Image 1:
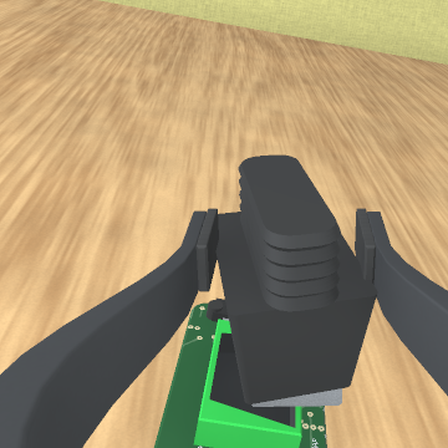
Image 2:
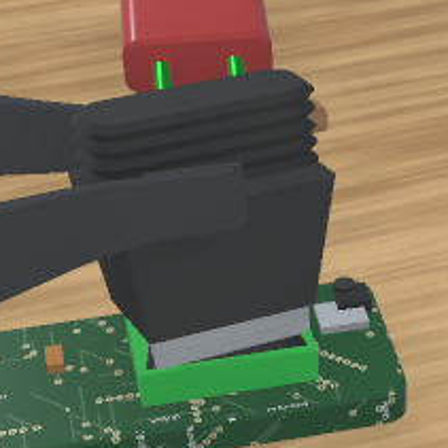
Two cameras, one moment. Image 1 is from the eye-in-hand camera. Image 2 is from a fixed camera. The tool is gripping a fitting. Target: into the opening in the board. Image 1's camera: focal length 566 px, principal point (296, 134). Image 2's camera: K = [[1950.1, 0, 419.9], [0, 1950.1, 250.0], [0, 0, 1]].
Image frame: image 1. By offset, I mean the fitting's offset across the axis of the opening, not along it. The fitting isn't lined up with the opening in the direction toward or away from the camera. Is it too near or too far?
Too near
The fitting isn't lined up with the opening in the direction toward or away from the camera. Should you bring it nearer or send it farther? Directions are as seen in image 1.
Farther
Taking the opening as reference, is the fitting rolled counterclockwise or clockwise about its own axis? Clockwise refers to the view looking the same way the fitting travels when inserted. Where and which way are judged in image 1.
counterclockwise
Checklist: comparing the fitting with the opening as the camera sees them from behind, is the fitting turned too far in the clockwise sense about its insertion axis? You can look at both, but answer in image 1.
No
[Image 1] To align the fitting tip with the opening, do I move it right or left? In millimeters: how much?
7 mm left
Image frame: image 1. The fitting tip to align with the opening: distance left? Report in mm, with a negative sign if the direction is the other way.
7
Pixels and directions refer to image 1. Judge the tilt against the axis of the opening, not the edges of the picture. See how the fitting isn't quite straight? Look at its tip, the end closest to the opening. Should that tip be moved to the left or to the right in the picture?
Left
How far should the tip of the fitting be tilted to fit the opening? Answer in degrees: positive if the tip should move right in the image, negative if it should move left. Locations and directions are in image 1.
-11°
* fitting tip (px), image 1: (284, 366)
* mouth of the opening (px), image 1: (255, 370)
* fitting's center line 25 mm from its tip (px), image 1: (283, 283)
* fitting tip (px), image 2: (215, 332)
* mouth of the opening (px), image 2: (219, 326)
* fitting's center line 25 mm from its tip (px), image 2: (204, 217)
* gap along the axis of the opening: 4 mm
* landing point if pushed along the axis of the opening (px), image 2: (216, 347)
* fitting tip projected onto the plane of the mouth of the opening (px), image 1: (281, 378)
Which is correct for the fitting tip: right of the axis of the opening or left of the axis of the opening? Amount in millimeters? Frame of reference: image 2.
1 mm left
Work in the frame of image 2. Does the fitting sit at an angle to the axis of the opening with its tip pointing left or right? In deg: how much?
1° right
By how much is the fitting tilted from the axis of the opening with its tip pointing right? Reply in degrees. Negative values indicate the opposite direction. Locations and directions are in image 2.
1
